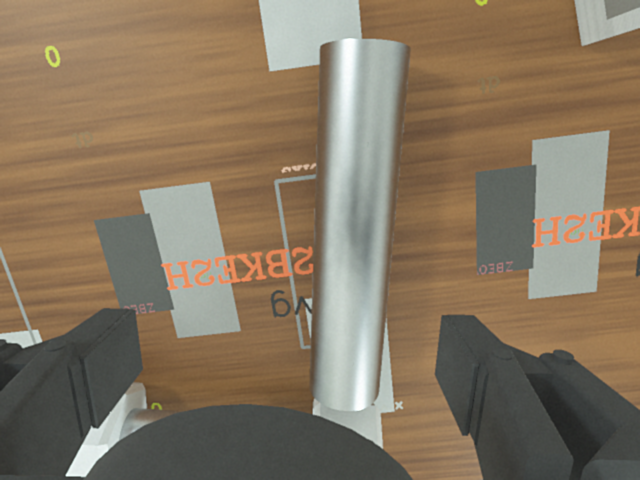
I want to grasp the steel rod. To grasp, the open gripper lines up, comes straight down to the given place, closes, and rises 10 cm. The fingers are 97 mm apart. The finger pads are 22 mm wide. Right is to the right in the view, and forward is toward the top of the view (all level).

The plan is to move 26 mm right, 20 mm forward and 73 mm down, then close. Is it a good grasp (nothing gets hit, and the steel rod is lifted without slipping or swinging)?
Yes.

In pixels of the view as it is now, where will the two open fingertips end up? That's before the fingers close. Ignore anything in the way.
(254, 226) and (450, 229)

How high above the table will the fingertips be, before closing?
11 mm
